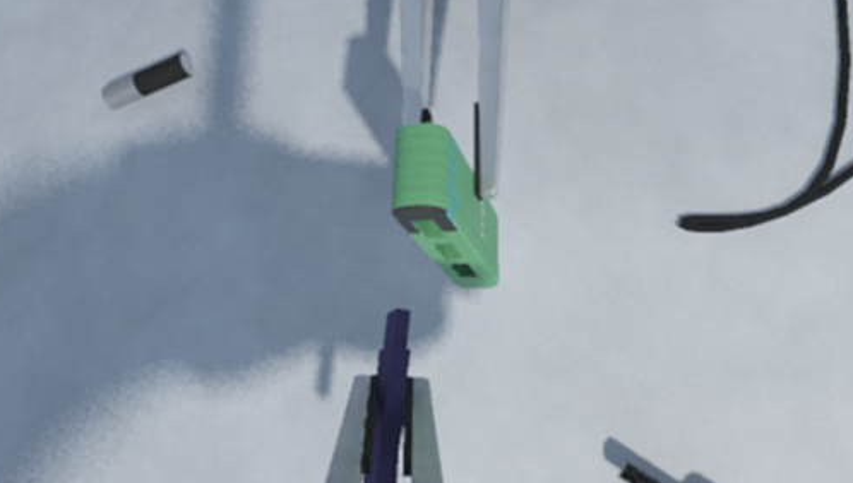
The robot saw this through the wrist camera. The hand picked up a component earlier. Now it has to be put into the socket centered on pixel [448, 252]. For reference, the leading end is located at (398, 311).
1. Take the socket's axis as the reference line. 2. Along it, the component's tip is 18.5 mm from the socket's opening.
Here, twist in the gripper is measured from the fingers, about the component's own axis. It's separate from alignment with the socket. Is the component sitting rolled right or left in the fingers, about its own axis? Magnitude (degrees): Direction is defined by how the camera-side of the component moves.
Right, 14.4°
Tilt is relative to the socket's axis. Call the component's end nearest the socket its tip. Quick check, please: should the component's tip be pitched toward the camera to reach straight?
No
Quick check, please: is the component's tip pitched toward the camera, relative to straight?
Yes
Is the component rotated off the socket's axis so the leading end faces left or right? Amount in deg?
Right, 3.7°
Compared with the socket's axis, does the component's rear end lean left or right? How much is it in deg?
Left, 3.7°
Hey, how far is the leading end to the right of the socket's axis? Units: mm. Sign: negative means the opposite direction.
-13.5
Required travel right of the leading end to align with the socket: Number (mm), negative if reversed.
13.5
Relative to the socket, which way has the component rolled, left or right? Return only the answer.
Right
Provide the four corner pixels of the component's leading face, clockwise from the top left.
(387, 313), (397, 307), (410, 310), (400, 315)
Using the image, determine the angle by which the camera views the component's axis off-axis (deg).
81.4°
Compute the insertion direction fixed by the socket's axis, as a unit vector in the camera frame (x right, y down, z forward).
[0.07, -0.88, 0.47]
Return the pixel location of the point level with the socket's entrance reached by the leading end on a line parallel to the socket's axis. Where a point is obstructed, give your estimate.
(401, 248)
